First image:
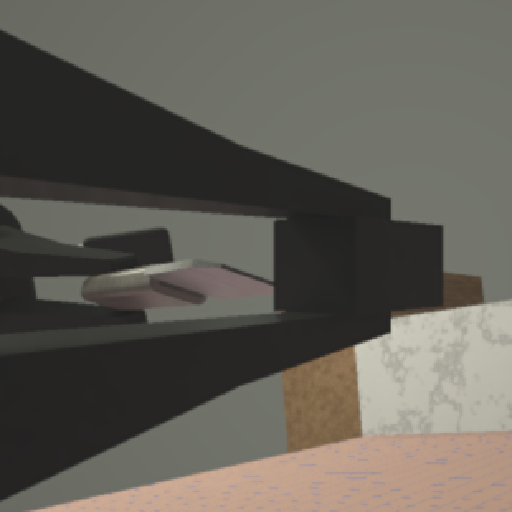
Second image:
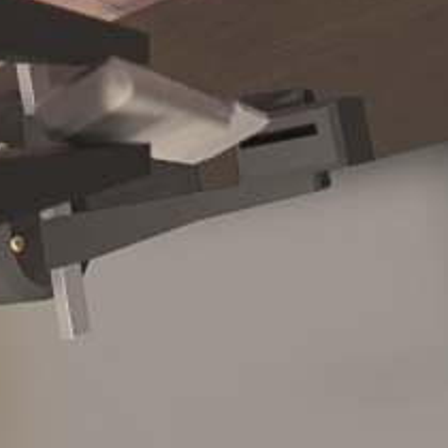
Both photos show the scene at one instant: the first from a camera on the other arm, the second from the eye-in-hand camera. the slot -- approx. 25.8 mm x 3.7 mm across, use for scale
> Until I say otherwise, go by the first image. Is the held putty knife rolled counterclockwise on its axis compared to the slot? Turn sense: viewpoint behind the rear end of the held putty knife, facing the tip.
Yes
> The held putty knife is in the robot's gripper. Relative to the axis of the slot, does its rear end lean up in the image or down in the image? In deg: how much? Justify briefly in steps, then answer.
Tip at (248, 275)
50 mm back along its center line: (166, 286)
If it were straight, that would be at (129, 274)
The difference has a component of 12.1 px down in the image
At about 3.28 px/mm, that's 12.1 / 3.28 = 3.7 mm
Its rear end leans asin(3.7 / 50) = 4° that way, so its tip points up in the image
Answer: 4° down
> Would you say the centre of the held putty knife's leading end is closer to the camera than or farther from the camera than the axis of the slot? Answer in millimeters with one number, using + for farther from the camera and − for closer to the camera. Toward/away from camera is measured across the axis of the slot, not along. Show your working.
The first image: tip at (248, 275), slot at (315, 275)
The second image: tip at (236, 141), slot at (276, 136)
Let g be the gap along the axis, d the offset away from the first image's camera, and s the offset downward in the first image
s ≈ 0.2 mm
In the first image it looks 16.9 mm out along the axis: 0.76 g - 0.65 d = 16.9
In the second image it looks 11.4 mm out along the axis: 0.42 g - 0.9 d + 0.1 s = 11.4
Solving: g = 19.0 mm, d = -3.8 mm
Answer: -3.8
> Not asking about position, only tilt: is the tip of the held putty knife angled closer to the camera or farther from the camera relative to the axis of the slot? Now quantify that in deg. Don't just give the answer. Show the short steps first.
Tip at (248, 275)
50 mm back along its center line: (166, 286)
If it were straight, that would be at (129, 274)
The difference has a component of 33.7 px farther from the camera
At about 2.85 px/mm, that's 33.7 / 2.85 = 11.8 mm
Its rear end leans asin(11.8 / 50) = 14° that way, so its tip points closer to the camera
Answer: 14° closer
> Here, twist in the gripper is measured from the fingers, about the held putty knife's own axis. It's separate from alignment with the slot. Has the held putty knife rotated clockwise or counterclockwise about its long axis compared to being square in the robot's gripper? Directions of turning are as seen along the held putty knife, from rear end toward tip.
Counterclockwise
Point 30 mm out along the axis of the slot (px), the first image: (230, 274)
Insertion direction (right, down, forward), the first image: [0.84, 0.00, -0.54]
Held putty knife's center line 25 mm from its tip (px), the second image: (210, 134)
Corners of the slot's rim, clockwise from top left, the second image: (238, 138), (315, 122), (317, 134), (240, 149)
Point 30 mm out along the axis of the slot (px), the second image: (229, 141)
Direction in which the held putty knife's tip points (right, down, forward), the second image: [0.34, 0.10, 0.94]
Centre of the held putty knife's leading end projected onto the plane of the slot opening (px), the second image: (266, 138)
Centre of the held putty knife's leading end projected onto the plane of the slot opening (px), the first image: (305, 276)
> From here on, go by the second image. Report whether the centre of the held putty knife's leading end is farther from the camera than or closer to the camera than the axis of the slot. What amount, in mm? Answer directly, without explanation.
3.5 mm farther
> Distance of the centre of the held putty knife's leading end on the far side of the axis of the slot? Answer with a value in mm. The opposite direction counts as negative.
3.5
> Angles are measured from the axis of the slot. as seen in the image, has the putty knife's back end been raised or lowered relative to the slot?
it's been raised.
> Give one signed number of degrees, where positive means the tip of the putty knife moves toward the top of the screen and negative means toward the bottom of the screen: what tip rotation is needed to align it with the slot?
6
